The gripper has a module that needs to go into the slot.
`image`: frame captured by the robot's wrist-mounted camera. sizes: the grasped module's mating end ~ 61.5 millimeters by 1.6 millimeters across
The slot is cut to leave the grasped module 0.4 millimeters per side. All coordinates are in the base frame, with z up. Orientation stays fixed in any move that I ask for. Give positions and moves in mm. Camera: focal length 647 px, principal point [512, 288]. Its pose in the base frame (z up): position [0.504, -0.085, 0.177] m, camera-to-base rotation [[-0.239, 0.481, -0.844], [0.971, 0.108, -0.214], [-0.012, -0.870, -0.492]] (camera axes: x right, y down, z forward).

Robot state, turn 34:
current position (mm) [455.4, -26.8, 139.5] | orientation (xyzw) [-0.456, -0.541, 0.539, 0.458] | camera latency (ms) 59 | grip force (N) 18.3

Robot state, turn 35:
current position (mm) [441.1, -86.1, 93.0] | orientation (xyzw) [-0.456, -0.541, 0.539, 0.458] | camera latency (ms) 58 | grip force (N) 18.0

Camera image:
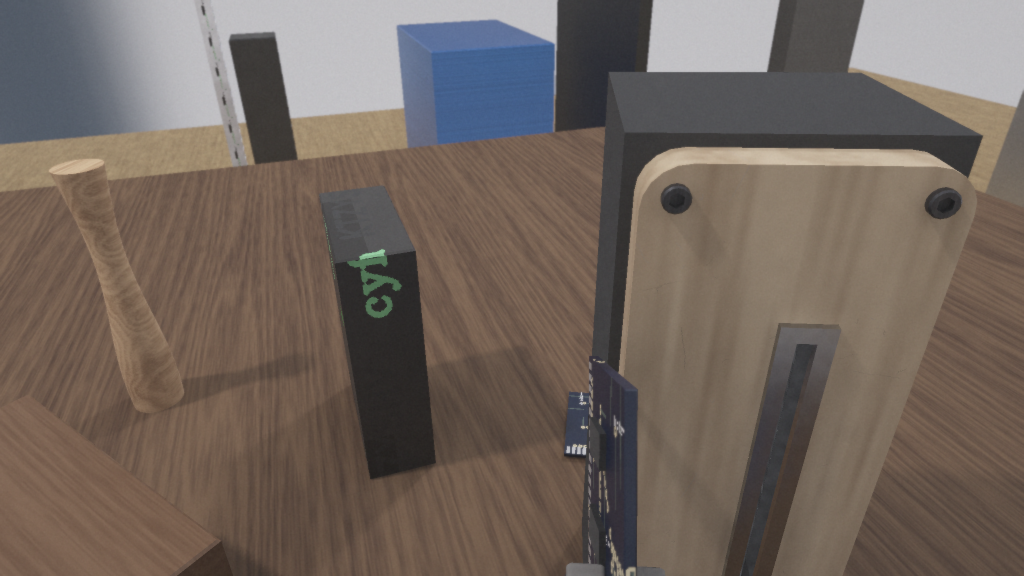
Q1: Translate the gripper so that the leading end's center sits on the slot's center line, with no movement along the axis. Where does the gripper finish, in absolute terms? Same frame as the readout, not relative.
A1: [435.3, -51.2, 92.0]
